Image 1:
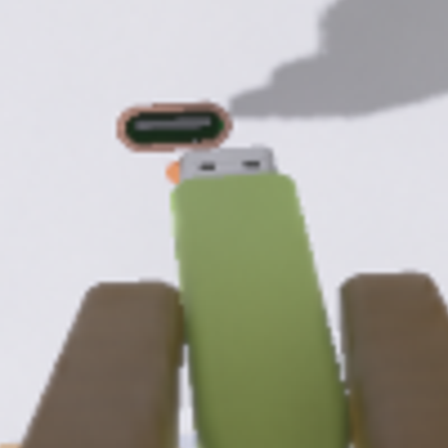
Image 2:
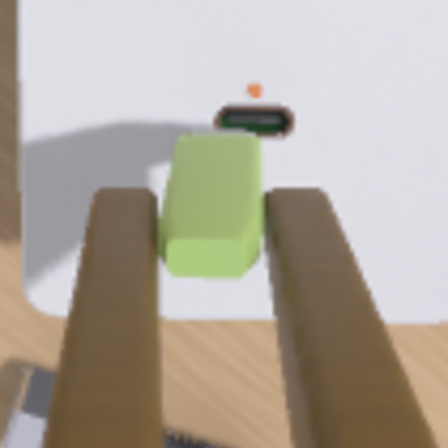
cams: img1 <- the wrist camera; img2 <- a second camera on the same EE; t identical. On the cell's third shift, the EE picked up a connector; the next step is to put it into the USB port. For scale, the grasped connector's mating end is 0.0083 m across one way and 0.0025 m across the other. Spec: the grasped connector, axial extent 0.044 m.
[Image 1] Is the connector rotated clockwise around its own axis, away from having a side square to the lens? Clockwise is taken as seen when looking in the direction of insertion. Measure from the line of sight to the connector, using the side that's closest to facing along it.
yes
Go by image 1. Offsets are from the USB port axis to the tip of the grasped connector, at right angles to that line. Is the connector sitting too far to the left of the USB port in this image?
No
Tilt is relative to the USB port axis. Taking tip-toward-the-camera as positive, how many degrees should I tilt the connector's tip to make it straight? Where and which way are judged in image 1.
-5 degrees
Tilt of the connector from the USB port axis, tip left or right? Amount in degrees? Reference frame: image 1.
3° left
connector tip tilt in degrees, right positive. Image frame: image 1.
-3
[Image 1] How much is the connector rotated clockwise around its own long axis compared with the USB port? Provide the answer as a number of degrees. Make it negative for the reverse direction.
0
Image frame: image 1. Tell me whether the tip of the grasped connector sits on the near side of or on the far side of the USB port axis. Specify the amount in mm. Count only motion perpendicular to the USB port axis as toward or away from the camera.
0.2 mm to the far side
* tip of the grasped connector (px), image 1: (226, 159)
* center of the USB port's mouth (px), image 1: (174, 127)
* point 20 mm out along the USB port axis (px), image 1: (175, 225)
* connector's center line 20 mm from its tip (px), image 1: (248, 288)
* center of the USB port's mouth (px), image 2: (254, 121)
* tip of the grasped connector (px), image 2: (220, 139)
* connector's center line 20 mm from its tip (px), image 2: (215, 186)
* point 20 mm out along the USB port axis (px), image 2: (260, 180)
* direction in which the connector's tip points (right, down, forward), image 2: [0.08, -0.15, 0.99]
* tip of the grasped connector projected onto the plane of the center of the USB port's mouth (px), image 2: (220, 119)
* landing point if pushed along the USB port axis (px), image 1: (223, 126)
